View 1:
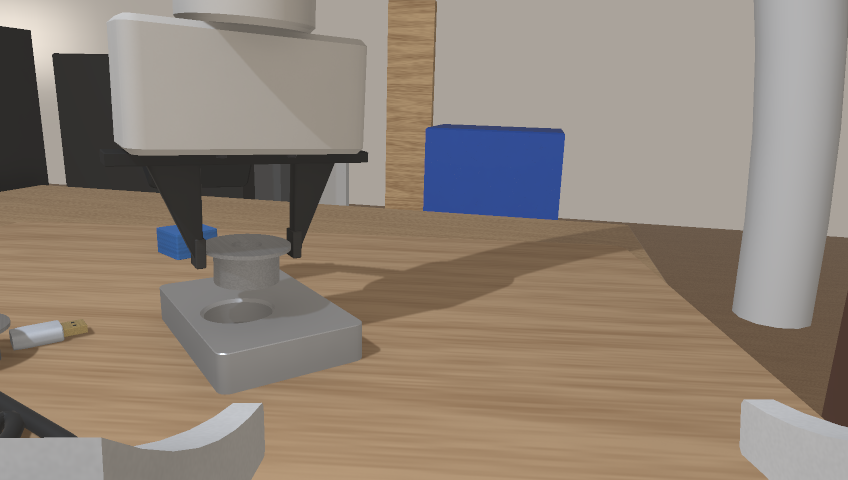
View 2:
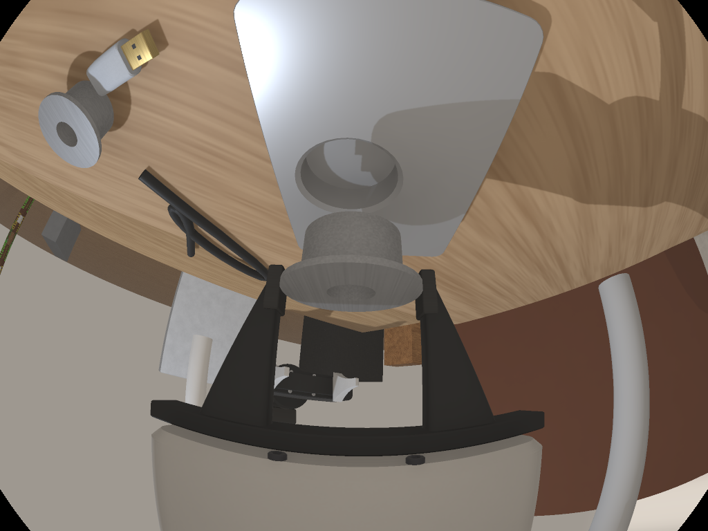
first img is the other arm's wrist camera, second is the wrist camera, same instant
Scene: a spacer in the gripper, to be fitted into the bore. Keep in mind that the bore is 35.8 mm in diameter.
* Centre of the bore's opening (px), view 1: [238, 310]
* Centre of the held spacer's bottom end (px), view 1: [247, 279]
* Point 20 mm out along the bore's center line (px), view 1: [236, 275]
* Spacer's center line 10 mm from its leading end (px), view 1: [246, 261]
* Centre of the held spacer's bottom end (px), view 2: [352, 240]
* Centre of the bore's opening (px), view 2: [348, 181]
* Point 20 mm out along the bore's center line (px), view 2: [345, 226]
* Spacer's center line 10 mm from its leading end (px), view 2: [351, 266]
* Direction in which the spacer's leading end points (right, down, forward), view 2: [0.02, -0.90, 0.43]
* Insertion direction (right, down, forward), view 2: [0.04, -0.89, 0.45]
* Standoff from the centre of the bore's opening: 19.4 mm
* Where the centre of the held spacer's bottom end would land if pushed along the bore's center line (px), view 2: [355, 198]
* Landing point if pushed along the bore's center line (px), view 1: [248, 314]

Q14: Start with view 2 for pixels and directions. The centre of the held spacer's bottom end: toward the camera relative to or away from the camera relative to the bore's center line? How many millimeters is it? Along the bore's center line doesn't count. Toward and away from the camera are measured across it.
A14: Away, 8.9 mm

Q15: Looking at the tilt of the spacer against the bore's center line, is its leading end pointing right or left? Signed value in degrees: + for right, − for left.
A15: -1

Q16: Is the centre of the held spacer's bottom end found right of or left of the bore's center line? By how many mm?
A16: Right, 2.8 mm

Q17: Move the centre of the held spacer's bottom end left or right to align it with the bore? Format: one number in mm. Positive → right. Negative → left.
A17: -2.8

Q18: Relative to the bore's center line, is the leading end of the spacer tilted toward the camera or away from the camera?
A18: Toward

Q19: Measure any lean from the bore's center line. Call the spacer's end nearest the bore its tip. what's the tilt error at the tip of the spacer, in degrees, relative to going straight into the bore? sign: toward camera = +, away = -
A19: +2°

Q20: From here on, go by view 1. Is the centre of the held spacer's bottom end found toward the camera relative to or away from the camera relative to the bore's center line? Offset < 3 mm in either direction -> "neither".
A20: Toward
